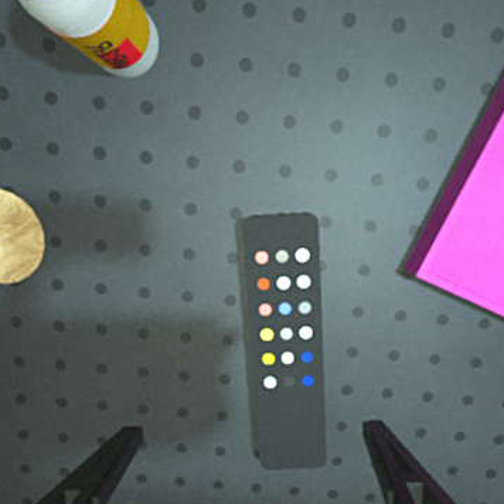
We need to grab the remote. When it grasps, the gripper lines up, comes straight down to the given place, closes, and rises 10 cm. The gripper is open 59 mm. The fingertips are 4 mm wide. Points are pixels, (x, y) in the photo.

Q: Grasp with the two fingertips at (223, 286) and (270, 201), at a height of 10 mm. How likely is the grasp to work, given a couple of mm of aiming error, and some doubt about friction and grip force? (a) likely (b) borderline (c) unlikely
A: c
